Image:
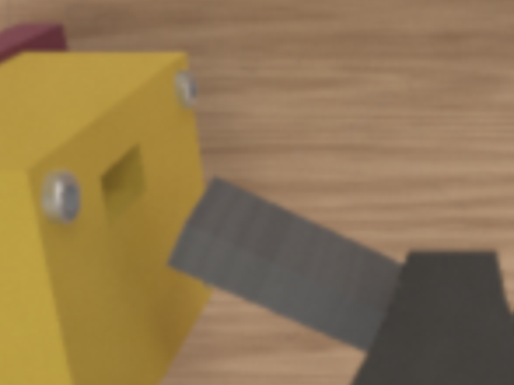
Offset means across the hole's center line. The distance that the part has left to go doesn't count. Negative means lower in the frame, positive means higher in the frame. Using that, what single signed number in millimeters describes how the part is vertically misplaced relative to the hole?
-5.3 mm
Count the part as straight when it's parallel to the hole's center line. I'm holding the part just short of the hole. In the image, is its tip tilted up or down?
Up
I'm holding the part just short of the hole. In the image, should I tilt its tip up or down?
Down
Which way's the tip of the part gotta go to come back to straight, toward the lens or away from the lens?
Away
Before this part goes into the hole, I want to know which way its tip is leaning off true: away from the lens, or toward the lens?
Toward the lens
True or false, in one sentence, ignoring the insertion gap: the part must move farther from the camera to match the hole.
True, it must move farther from the camera.
